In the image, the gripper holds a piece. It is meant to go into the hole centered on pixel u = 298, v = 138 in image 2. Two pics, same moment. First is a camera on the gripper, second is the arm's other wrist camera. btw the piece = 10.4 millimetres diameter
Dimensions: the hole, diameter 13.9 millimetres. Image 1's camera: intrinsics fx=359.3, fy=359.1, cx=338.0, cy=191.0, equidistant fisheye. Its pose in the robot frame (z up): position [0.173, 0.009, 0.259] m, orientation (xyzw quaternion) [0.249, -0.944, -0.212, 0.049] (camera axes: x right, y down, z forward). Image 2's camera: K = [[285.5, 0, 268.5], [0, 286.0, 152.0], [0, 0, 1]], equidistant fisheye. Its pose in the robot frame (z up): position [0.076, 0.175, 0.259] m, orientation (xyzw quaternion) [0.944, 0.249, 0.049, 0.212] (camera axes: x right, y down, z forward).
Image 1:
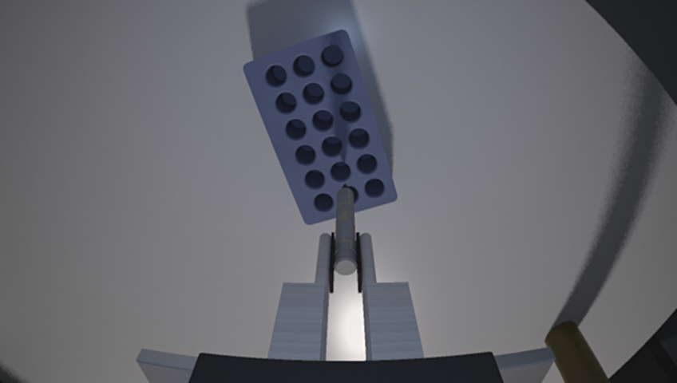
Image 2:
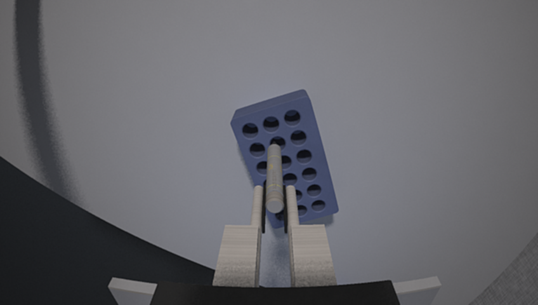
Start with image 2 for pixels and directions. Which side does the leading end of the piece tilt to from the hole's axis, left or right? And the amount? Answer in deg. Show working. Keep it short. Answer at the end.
Leading end at [274, 141]
50 mm back along its center line: [274, 170]
If it were straight, that would be at [274, 170]
The difference has a component of 0.0 px left
At about 1.46 px/mm, that's 0.0 / 1.46 = 0.0 mm
Its back end leans asin(0.0 / 50) = 0° that way
=> 0°

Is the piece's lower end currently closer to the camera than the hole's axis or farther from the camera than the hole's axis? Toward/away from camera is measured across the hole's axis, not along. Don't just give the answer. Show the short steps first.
Image 2: leading end at [274, 141], hole at [298, 138]
Image 1: leading end at [345, 184], hole at [314, 179]
Let g be the gap along the axis, d the offset away from image 2's camera, and s the offset to the right in image 2
s ≈ -21.0 mm
In image 2 it looks -1.5 mm out along the axis: 0.39 g + 0.92 d + 0.1 s = -1.5
In image 1 it looks -0.6 mm out along the axis: 0.4 g - 0.87 d + 0.29 s = -0.6
Solving: g = 7.9 mm, d = -2.7 mm
=> closer

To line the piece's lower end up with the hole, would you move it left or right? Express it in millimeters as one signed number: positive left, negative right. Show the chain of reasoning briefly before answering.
Leading end at [274, 141], hole at [298, 138]
Gap along the axis ≈ 8.0 mm
Pushed straight in, it lands at [274, 138]
Its miss has a component of 24.2 px left
Scale that way ≈ 1.15 px/mm
Offset = 24.2 / 1.15 = 21.0 mm
=> -21.0
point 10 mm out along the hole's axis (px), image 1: [313, 185]
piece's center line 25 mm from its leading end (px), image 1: [345, 200]
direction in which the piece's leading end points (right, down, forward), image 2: [0.01, -0.42, 0.91]
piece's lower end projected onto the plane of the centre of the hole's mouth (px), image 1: [345, 179]
